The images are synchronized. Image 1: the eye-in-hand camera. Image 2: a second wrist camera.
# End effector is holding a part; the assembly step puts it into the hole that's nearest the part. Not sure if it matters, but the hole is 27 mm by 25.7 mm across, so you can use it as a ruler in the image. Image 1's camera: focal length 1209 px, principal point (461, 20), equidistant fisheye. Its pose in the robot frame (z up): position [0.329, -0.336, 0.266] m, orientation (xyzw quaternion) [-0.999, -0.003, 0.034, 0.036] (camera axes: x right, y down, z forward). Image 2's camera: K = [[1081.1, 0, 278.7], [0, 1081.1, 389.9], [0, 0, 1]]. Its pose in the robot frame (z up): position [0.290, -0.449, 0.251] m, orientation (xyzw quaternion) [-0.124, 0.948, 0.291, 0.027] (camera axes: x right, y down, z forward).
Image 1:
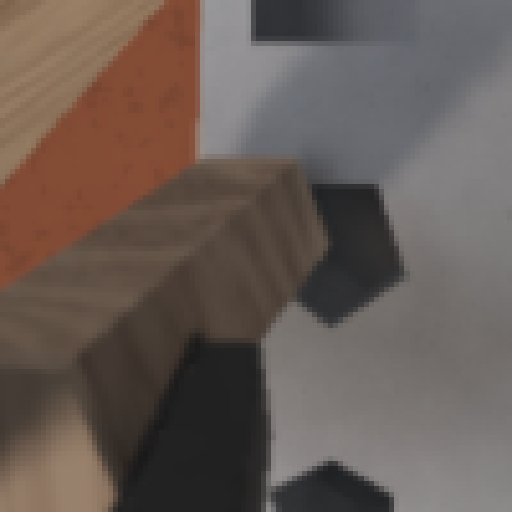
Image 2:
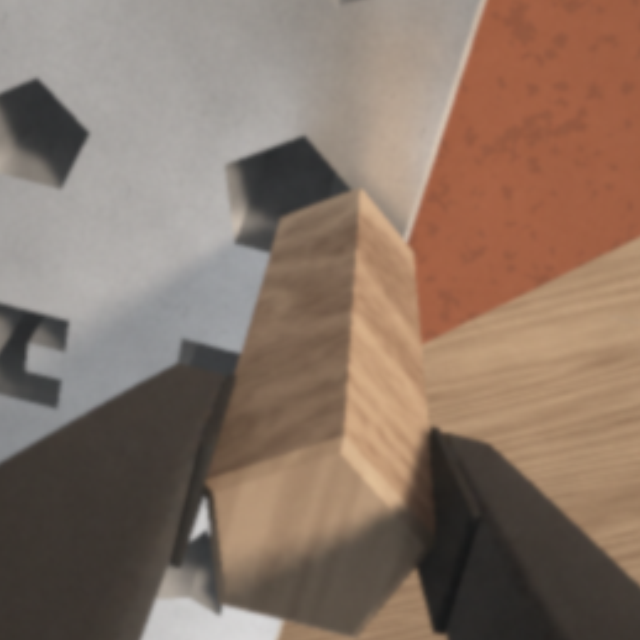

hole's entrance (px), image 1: (331, 249)
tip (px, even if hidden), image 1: (256, 217)
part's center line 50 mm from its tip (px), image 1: (168, 302)
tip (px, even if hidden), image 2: (341, 253)
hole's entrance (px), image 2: (287, 202)
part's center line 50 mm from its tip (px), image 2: (331, 355)
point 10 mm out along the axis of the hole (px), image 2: (281, 224)
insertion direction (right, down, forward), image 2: [0.12, -0.55, 0.83]
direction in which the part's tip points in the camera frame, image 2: [0.08, -0.43, 0.90]
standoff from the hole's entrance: 4 mm
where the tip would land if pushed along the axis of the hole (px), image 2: (343, 244)
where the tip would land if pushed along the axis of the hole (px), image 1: (261, 215)
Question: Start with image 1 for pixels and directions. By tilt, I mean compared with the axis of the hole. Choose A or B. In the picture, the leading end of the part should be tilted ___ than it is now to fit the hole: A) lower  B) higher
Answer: A
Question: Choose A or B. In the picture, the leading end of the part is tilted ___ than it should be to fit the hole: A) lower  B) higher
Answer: B
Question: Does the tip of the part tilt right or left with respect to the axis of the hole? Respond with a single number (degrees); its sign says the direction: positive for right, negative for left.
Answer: 0
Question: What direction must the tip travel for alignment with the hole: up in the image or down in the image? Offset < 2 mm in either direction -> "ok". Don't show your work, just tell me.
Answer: down
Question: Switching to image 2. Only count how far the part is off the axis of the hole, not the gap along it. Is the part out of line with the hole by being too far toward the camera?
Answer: No
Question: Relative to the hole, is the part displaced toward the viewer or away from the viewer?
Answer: Away from the viewer
